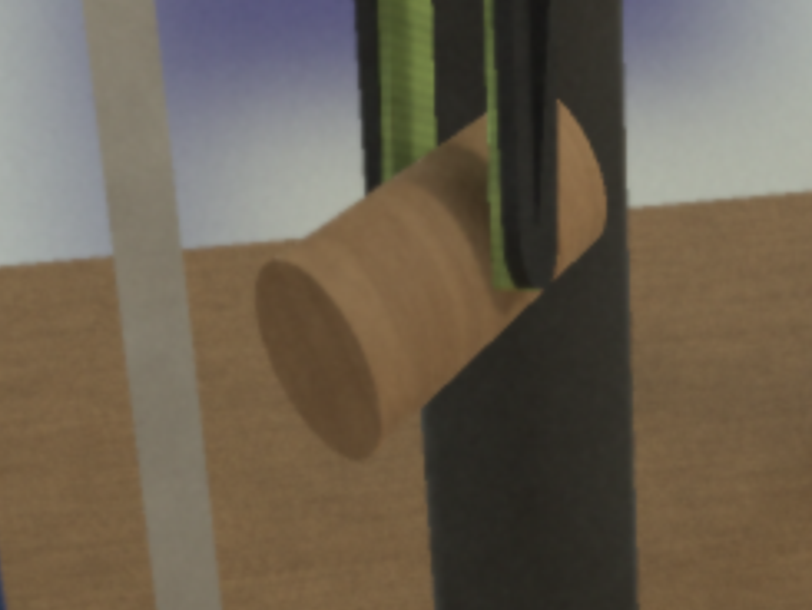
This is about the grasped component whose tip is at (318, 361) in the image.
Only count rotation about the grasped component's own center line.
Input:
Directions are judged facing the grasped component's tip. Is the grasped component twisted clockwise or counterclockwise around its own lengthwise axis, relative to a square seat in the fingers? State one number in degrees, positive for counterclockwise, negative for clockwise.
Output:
+17
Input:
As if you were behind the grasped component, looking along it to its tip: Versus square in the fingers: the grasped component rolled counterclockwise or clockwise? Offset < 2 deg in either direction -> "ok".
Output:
Clockwise
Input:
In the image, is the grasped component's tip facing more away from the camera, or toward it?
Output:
Toward
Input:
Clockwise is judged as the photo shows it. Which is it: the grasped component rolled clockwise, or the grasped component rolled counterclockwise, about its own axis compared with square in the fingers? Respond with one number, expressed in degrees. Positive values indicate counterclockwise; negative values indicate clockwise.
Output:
+17
